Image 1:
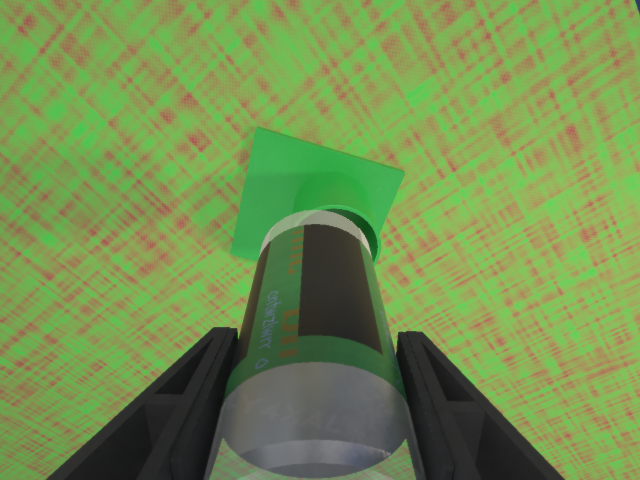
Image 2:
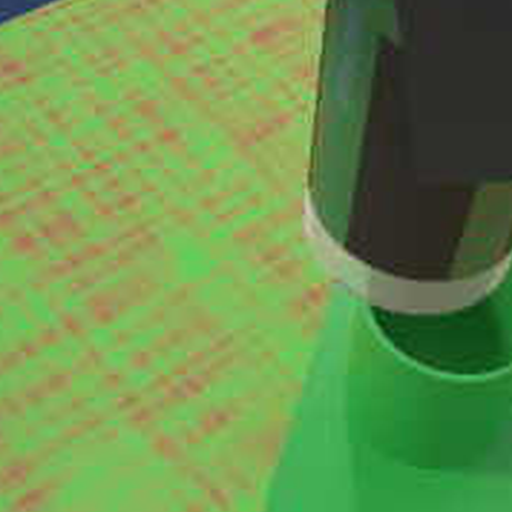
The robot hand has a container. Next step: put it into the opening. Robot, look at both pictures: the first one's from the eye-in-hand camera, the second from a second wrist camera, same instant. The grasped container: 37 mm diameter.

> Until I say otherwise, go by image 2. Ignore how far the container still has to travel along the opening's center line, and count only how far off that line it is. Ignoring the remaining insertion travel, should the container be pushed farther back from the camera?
Yes.
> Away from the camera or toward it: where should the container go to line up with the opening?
Away from it
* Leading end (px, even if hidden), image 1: (315, 256)
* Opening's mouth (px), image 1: (333, 248)
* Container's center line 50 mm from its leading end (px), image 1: (315, 378)
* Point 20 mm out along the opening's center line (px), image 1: (334, 274)
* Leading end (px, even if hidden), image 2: (409, 232)
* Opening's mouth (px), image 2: (459, 294)
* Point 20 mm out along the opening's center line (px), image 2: (476, 237)
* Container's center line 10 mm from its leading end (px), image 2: (419, 196)
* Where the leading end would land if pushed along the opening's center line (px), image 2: (391, 322)
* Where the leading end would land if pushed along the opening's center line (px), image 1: (317, 218)
